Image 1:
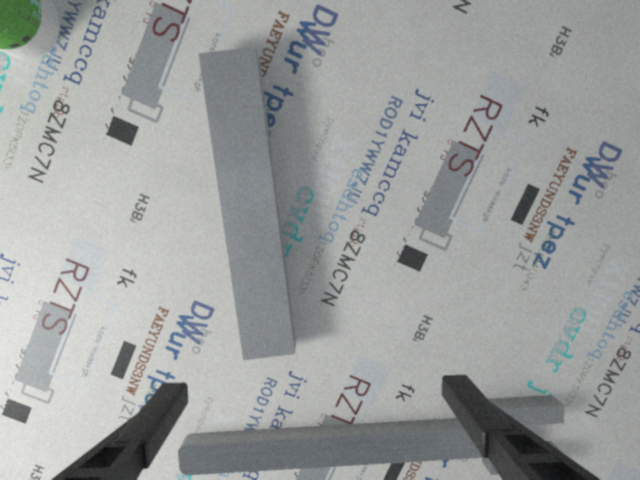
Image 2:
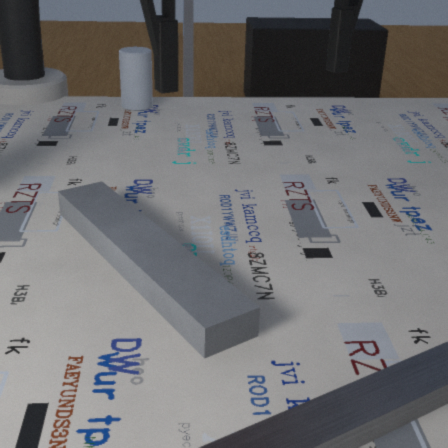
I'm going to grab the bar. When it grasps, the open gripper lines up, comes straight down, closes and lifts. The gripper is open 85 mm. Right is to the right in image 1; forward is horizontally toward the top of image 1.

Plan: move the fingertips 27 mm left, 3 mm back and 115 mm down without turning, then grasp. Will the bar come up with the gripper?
Yes.

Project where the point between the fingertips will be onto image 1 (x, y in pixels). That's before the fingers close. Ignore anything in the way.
[272, 302]

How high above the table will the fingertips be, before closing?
8 mm
